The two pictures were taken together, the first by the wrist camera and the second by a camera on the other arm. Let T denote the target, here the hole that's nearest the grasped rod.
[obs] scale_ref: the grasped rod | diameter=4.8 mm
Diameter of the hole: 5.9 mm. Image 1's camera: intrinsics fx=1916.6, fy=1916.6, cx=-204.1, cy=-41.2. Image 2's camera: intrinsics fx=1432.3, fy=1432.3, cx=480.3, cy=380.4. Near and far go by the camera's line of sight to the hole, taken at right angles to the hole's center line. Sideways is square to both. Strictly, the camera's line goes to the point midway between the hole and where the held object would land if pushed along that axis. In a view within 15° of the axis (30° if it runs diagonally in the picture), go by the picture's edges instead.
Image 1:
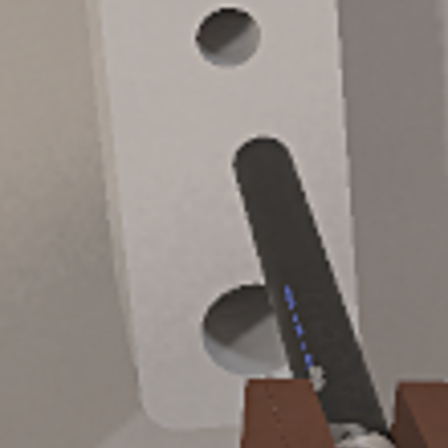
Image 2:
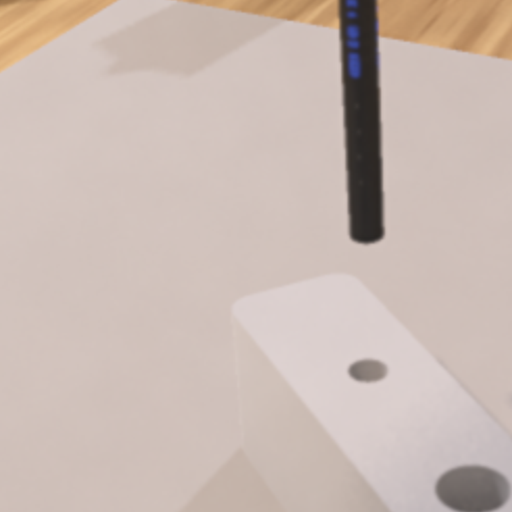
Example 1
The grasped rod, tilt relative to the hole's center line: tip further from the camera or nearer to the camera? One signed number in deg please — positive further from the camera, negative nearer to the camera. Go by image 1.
-1
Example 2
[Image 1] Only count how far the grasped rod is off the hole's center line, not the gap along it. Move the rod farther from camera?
No
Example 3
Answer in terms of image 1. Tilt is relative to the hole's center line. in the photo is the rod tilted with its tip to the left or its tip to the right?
right
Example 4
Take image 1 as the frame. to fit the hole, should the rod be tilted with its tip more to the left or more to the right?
left
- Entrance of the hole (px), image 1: (228, 37)
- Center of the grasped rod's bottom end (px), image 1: (262, 163)
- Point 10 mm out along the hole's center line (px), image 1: (245, 75)
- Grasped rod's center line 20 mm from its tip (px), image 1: (300, 281)
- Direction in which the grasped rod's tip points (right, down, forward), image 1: [0.10, -0.32, 0.94]
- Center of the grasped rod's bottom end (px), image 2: (366, 234)
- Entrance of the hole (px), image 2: (368, 370)
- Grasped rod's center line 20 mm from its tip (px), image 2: (361, 98)
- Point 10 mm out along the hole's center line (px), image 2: (367, 312)
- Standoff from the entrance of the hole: 24.1 mm
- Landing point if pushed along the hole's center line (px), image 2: (369, 380)
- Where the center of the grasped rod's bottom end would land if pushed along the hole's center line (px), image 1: (219, 62)
